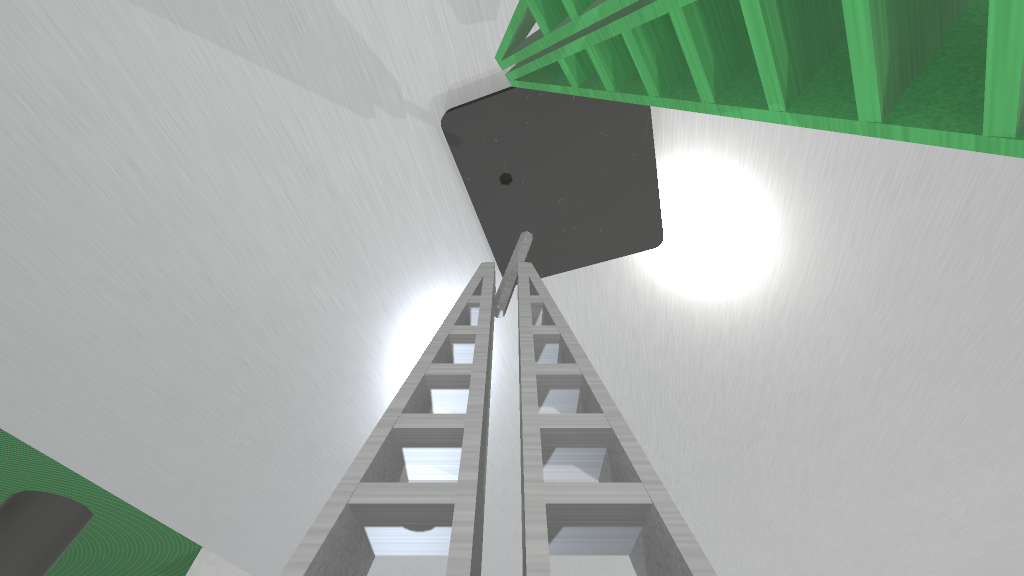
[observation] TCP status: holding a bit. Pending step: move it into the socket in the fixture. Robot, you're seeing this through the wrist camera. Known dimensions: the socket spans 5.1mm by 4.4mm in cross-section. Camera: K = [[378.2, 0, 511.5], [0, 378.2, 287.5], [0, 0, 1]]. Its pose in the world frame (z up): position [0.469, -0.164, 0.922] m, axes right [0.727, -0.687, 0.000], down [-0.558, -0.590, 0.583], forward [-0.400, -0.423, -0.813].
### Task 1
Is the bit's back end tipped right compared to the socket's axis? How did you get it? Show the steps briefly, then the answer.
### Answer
Leading end at (527, 236)
30 mm back along its center line: (503, 296)
If it were straight, that would be at (530, 290)
The difference has a component of 27.5 px left
At about 3.81 px/mm, that's 27.5 / 3.81 = 7.2 mm
Its back end leans asin(7.2 / 30) = 14° that way, so its leading end points right
Final answer: no
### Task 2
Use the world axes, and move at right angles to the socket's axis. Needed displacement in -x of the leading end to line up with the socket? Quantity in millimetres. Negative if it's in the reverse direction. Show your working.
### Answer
Move right ≈ -7.2 mm, along [0.74, -0.67, 0.00]
Move away from the camera ≈ -6.3 mm, along [-0.67, -0.74, 0.00]
x: -7.2 × 0.74 + -6.3 × -0.67 = -1.1 mm
Final answer: 1.1
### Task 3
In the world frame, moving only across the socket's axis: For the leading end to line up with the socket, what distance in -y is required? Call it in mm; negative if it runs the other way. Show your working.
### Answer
Move right ≈ -7.2 mm, along [0.74, -0.67, 0.00]
Move away from the camera ≈ -6.3 mm, along [-0.67, -0.74, 0.00]
y: -7.2 × -0.67 + -6.3 × -0.74 = 9.5 mm
Final answer: -9.5
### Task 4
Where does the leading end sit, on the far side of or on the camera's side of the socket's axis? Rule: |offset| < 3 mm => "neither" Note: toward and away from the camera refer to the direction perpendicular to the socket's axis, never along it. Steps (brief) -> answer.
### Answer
Leading end at (527, 236), socket at (505, 179)
Gap along the axis ≈ 35.5 mm
Pushed straight in, it lands at (524, 194)
Its miss has a component of 15.4 px away from the camera
Scale that way ≈ 2.45 px/mm
Offset = 15.4 / 2.45 = 6.3 mm
Final answer: far side
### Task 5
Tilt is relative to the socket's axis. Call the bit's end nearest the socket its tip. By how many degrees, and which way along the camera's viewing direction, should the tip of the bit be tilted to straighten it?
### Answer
5° away from the camera
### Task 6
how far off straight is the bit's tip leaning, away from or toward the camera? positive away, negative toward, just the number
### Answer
-5°
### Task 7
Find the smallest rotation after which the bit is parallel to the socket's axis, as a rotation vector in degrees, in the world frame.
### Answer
[6, 14, 0]
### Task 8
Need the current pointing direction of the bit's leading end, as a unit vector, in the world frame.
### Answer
[0.23, -0.10, -0.97]
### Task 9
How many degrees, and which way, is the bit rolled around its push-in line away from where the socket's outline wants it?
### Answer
18° clockwise.
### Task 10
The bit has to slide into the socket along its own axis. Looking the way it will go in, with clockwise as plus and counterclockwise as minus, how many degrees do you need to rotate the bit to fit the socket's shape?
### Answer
-18°
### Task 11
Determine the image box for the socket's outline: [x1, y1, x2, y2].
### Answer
[499, 173, 511, 185]
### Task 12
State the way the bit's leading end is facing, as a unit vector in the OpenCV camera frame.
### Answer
[0.24, -0.64, 0.73]
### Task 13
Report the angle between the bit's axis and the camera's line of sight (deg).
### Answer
35
